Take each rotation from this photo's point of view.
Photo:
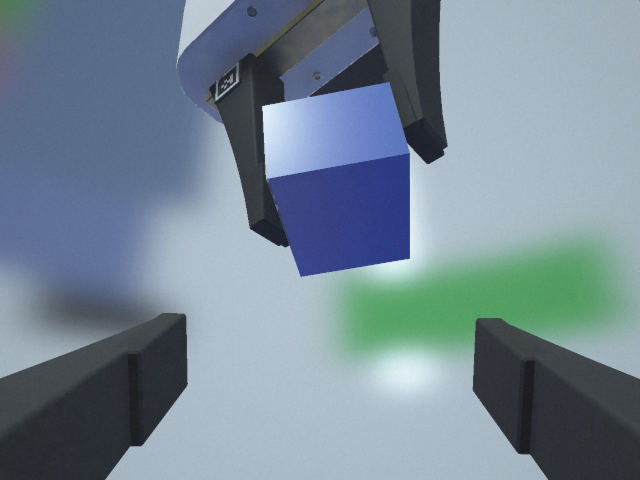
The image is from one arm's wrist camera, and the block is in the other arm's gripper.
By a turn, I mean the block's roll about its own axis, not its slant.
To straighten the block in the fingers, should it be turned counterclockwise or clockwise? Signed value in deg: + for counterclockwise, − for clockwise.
+30.7
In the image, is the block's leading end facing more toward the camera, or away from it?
toward
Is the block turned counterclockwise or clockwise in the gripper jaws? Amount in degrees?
clockwise, 30.7 deg
